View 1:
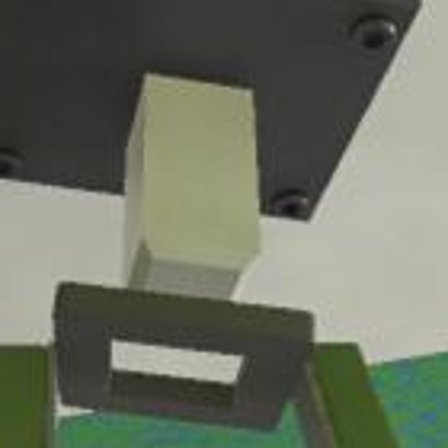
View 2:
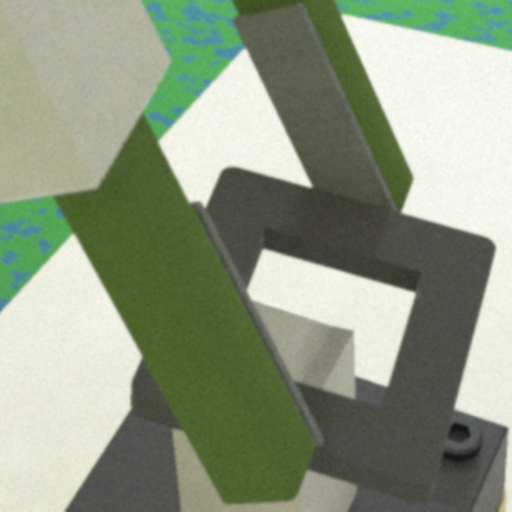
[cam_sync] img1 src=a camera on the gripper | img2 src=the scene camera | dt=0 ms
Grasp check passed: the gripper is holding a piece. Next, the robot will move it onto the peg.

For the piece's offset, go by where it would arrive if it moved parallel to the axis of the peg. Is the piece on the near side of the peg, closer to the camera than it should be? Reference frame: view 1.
No

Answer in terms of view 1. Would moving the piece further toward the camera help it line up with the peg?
Yes

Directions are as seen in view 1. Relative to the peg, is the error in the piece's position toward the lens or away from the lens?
Away from the lens

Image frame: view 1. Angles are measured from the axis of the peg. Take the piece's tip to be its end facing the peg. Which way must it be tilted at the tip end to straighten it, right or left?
left

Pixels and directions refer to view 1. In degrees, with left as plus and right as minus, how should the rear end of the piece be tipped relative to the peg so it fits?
-6°

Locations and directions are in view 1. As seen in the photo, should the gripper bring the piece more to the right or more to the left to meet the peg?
It should bring it more to the right.

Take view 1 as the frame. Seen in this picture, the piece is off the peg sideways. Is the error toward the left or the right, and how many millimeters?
Toward the left, 1.6 mm

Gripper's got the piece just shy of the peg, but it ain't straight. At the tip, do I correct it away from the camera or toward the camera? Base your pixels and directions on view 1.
Away

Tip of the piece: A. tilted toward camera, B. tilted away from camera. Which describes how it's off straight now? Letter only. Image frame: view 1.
A

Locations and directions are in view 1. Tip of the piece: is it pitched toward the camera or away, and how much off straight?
Toward, 7°

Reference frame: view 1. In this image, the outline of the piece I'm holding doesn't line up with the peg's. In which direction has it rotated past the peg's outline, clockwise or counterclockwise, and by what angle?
Counterclockwise, 8°.

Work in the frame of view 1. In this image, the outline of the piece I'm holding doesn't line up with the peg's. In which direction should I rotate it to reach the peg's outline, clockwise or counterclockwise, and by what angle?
Clockwise, 8°.
